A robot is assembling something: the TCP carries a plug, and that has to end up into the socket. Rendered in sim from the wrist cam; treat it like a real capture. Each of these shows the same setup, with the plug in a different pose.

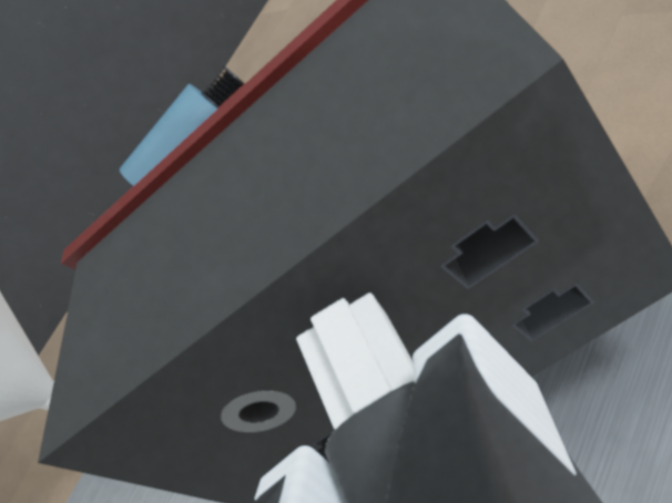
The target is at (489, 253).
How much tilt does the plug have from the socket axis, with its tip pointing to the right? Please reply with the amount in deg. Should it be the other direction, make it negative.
-10
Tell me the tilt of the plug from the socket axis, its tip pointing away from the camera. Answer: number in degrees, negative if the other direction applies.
-6
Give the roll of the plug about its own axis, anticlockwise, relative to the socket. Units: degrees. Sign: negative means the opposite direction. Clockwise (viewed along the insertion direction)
-17
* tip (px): (342, 324)
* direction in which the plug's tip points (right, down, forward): [-0.43, -0.67, 0.61]

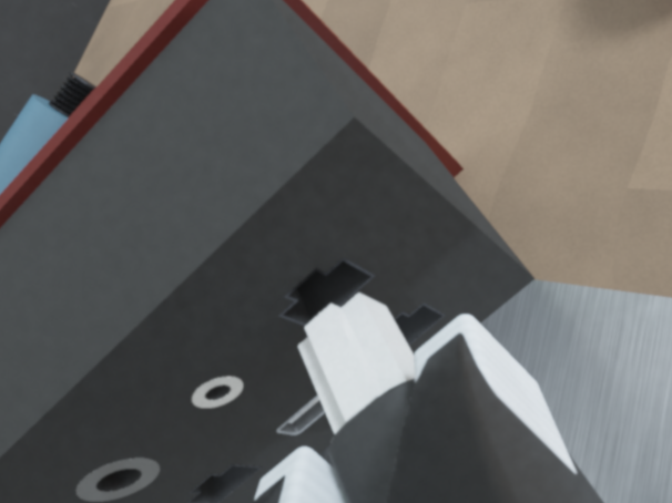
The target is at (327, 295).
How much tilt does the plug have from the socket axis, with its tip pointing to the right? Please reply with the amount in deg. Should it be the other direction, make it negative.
0
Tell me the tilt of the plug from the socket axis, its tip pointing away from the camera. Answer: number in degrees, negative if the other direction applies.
0
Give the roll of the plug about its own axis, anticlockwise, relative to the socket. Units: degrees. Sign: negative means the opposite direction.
0
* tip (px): (342, 324)
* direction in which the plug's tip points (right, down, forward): [-0.43, -0.67, 0.61]

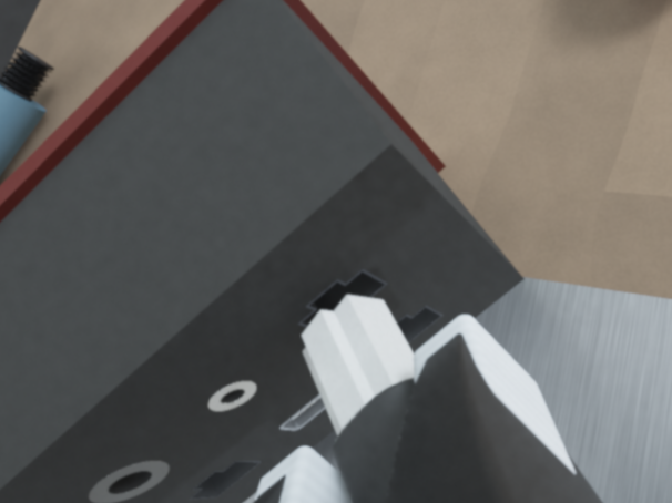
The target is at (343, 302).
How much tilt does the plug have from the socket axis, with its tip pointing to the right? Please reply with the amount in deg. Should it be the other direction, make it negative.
2
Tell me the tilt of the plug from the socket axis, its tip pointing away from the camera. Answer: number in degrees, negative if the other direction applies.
5
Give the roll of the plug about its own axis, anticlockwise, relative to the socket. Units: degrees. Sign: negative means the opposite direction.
18
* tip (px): (342, 324)
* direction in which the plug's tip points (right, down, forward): [-0.43, -0.67, 0.61]

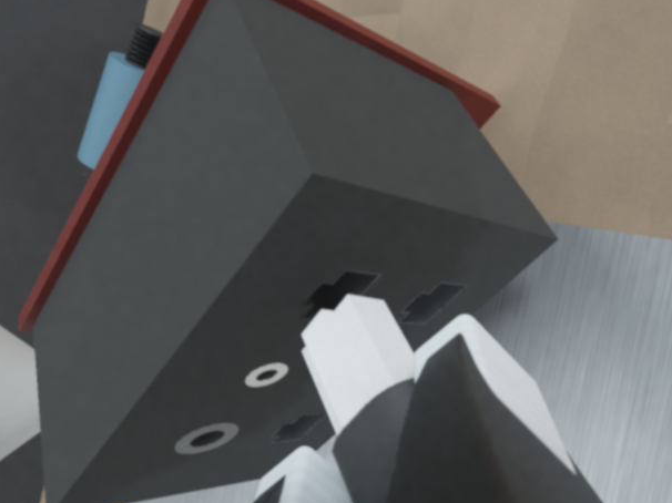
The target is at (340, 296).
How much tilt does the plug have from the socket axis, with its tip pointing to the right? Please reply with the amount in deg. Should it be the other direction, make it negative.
-3
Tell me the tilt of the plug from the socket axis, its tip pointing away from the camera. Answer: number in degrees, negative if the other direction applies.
6
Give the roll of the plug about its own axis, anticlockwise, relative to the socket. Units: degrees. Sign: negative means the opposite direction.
-2
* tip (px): (342, 324)
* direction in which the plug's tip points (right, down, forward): [-0.43, -0.67, 0.61]

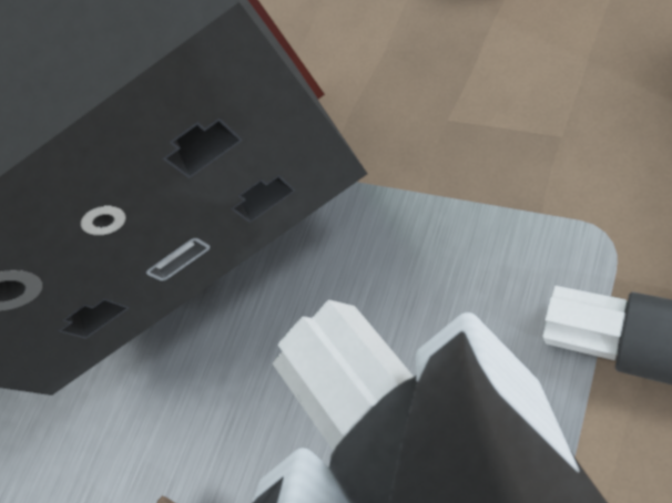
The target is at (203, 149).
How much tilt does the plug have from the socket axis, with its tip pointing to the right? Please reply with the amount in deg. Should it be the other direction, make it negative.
-9
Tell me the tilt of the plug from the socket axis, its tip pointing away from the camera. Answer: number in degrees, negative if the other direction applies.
3
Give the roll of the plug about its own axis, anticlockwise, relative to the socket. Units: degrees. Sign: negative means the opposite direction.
11
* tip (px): (313, 333)
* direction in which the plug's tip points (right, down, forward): [-0.61, -0.64, 0.47]

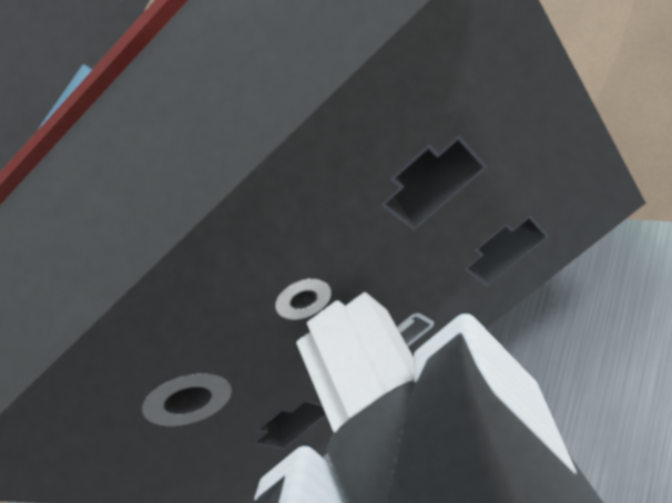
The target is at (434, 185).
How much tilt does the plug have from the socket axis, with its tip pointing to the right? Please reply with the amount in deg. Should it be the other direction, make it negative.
-2
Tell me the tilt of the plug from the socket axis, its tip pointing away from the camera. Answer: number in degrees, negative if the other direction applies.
-3
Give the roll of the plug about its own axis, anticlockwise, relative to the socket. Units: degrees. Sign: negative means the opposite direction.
-8
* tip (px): (342, 324)
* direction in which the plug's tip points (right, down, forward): [-0.43, -0.67, 0.61]

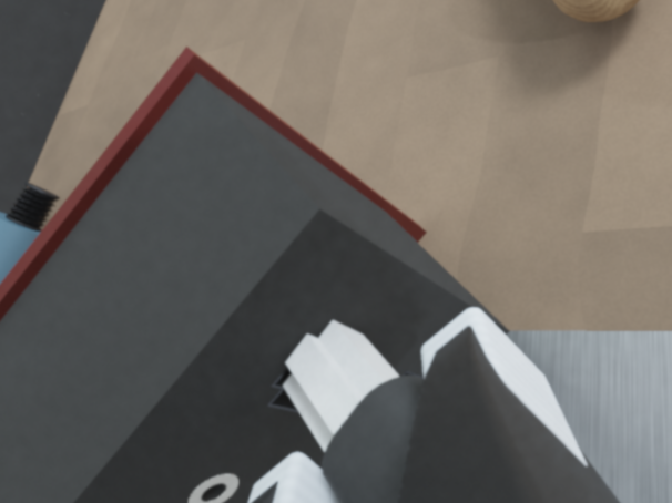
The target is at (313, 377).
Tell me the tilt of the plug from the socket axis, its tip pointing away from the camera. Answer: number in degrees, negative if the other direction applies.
8
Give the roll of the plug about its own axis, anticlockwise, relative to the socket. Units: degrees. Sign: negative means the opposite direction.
0
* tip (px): (323, 358)
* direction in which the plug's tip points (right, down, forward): [-0.53, -0.43, 0.73]

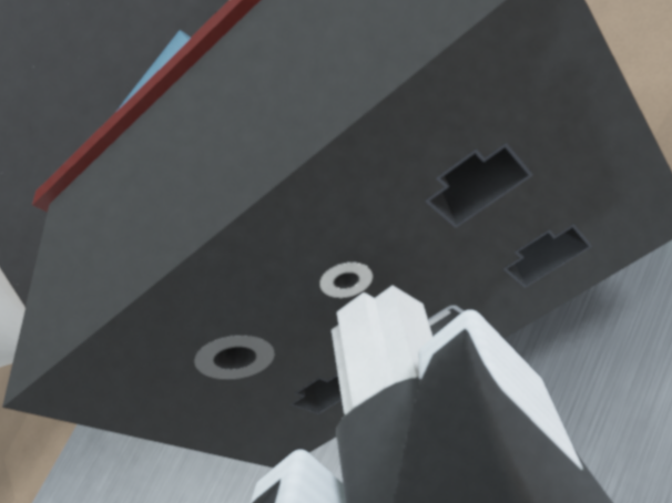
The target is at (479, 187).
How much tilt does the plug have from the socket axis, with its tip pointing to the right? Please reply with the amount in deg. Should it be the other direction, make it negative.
1
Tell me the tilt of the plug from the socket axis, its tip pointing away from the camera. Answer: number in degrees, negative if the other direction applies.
3
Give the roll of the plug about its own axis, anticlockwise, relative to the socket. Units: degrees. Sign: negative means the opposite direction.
3
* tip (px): (376, 315)
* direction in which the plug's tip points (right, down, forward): [-0.20, -0.69, 0.69]
